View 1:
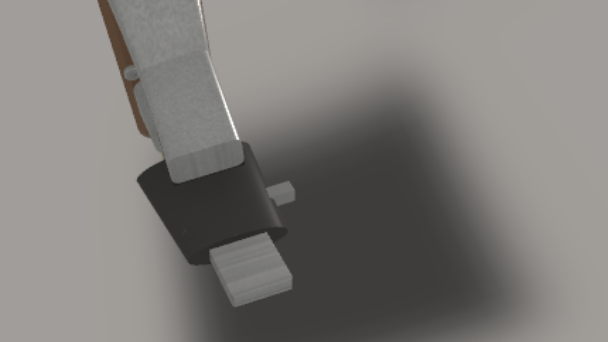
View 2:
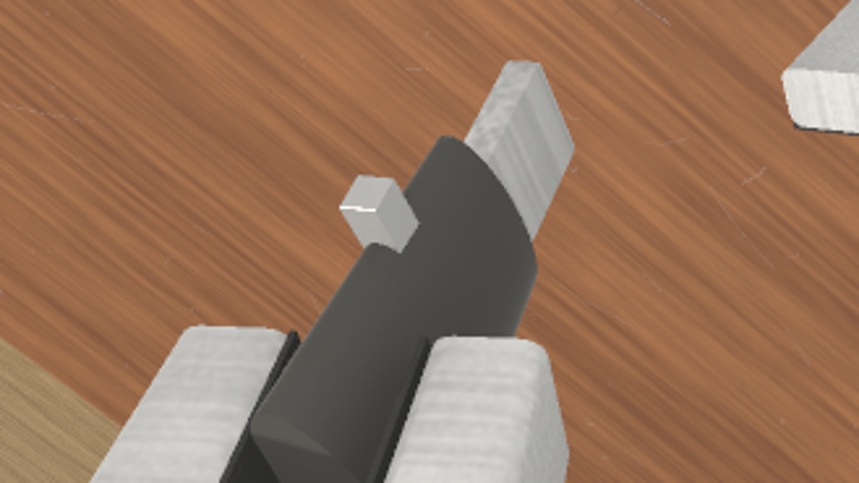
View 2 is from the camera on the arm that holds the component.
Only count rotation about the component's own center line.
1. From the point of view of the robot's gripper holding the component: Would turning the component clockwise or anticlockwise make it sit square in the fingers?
Clockwise
